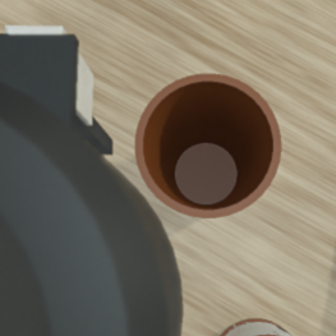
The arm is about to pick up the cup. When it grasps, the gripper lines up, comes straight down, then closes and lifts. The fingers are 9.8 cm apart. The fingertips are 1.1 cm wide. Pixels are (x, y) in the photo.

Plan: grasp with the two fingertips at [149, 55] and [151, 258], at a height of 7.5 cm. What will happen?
It slips out as the fingers close.
